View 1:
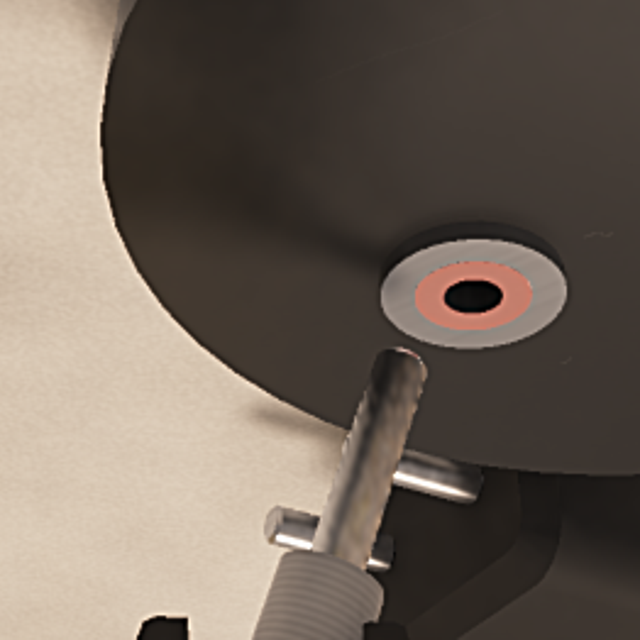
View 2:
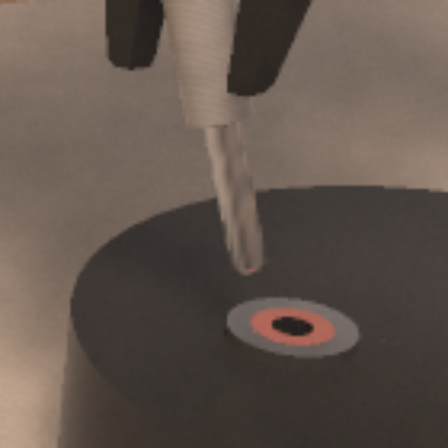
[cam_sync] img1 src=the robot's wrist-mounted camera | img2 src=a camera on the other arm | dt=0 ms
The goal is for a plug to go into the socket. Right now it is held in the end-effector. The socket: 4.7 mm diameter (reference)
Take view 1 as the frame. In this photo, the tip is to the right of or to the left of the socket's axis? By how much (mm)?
5.7 mm left
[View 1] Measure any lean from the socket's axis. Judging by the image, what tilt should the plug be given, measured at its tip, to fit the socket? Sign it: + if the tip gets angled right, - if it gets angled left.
-18°
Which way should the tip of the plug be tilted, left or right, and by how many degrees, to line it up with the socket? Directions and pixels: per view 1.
Left, 18 degrees
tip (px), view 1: (403, 359)
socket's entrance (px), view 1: (473, 296)
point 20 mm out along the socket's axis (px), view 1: (494, 539)
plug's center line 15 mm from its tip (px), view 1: (344, 538)
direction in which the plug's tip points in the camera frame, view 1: [0.33, -0.68, 0.66]
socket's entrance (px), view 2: (292, 326)
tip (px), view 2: (249, 268)
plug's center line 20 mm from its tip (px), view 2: (216, 100)
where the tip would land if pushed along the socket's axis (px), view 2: (244, 313)
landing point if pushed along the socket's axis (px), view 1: (400, 297)
